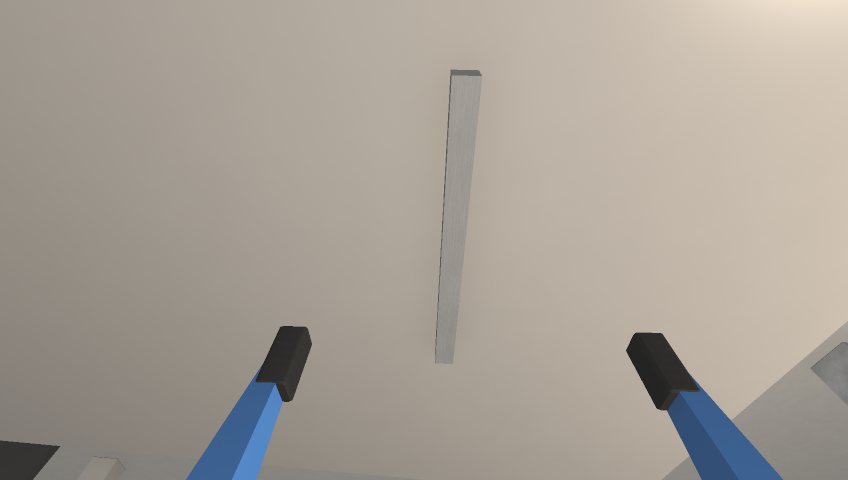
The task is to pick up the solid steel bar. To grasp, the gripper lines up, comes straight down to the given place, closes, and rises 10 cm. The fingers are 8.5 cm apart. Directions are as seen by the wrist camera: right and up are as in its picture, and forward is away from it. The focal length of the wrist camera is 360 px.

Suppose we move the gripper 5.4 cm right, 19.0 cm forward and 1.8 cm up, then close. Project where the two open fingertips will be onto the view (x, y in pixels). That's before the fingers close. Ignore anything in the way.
[453, 249] and [560, 251]

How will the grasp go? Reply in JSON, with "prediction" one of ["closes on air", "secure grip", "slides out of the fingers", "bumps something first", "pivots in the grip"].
{"prediction": "bumps something first"}

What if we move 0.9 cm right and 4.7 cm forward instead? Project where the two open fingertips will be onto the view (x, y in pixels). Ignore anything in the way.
[370, 304] and [585, 308]

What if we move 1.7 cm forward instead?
[328, 321] and [599, 326]
